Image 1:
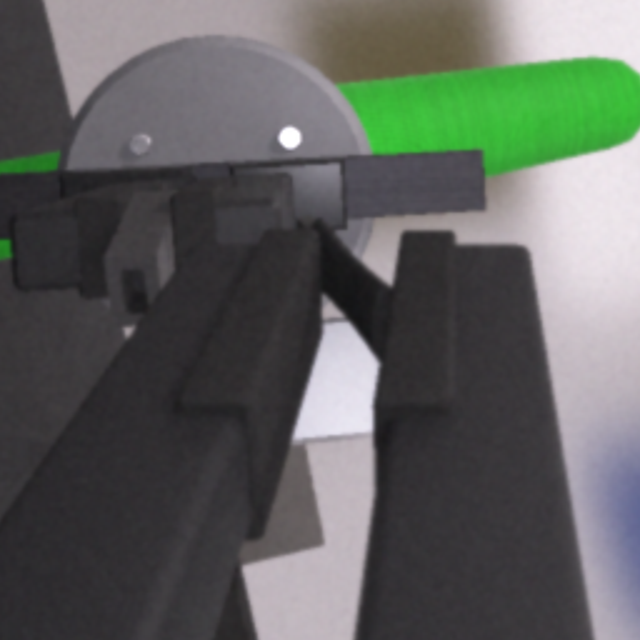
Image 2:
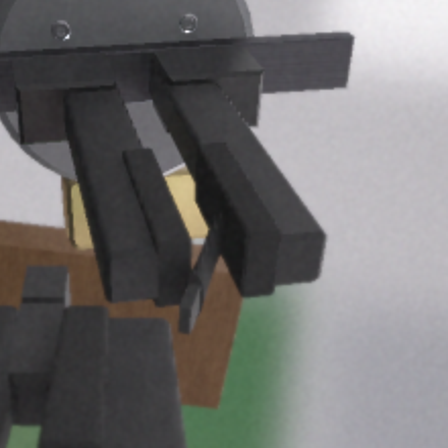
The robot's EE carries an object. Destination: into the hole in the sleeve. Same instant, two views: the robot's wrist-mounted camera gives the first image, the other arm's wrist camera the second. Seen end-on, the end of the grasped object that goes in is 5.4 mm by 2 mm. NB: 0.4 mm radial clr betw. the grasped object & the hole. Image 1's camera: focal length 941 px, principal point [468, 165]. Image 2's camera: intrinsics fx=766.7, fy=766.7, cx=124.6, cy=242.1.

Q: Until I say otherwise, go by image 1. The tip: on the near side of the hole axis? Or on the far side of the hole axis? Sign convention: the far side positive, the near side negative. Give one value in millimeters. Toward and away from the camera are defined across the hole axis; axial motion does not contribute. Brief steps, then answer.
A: Tip at [304, 236], hole at [134, 292]
Gap along the axis ≈ 0.5 mm
Pushed straight in, it lands at [304, 234]
Its miss has a component of 82.2 px to the near side
Scale that way ≈ 7.4 px/mm
Offset = 82.2 / 7.4 = 11.1 mm
Final answer: -11.1
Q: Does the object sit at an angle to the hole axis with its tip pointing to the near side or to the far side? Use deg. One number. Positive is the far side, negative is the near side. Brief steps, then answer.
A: Tip at [304, 236]
20 mm back along its center line: [360, 297]
If it were straight, that would be at [305, 311]
The difference has a component of 17.8 px to the near side
At about 8.67 px/mm, that's 17.8 / 8.67 = 2.1 mm
Its tail end leans asin(2.1 / 20) = 6° that way, so its tip points to the far side
Final answer: +6
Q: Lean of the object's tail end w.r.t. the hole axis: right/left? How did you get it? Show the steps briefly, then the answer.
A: Tip at [304, 236]
20 mm back along its center line: [360, 297]
If it were straight, that would be at [305, 311]
The difference has a component of 51.4 px right
At about 9.52 px/mm, that's 51.4 / 9.52 = 5.4 mm
Its tail end leans asin(5.4 / 20) = 16° that way, so its tip points left
Final answer: Right
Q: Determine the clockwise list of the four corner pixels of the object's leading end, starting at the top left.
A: [295, 217], [311, 214], [313, 254], [297, 257]
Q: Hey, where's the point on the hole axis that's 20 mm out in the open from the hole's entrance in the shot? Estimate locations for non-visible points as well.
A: [103, 378]
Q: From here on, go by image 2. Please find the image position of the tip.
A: [184, 321]
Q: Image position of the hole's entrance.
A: [49, 291]
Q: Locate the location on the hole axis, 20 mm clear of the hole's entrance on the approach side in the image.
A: [58, 221]
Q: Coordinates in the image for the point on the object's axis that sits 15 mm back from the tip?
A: [203, 270]
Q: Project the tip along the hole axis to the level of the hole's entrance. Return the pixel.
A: [184, 322]
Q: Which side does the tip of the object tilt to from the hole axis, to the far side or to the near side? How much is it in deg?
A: 2 degrees to the near side
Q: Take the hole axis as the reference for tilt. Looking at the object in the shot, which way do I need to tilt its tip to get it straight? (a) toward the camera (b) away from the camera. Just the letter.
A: b
